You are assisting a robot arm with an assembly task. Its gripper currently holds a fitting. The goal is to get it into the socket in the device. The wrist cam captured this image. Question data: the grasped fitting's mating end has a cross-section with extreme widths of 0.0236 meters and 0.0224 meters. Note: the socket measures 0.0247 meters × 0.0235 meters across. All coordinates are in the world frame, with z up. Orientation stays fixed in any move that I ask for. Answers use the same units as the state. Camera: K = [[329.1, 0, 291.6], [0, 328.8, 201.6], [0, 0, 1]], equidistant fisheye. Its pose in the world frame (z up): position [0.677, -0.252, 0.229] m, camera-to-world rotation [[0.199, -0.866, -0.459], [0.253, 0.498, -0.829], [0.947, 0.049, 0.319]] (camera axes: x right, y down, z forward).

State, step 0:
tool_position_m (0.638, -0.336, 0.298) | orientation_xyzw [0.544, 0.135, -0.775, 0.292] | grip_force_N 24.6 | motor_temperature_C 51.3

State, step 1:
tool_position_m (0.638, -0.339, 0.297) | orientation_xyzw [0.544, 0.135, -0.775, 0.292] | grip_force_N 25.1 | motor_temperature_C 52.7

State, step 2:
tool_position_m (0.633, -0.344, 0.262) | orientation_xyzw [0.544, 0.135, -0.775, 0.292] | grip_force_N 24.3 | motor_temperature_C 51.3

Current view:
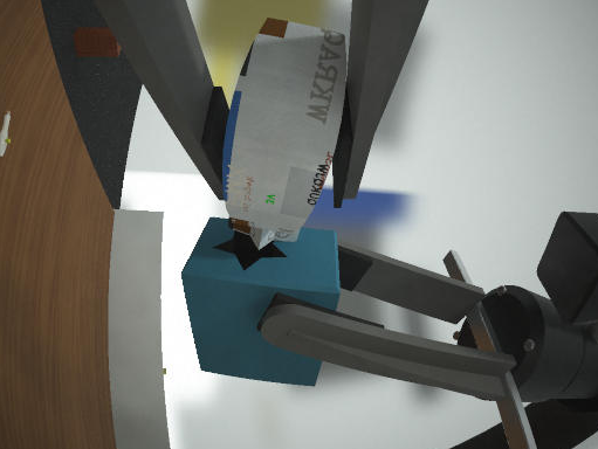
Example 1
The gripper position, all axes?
(0.633, -0.344, 0.262)

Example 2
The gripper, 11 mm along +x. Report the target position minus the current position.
(0.011, 0.000, 0.000)

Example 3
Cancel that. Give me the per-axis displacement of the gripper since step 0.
(-0.005, -0.008, -0.036)
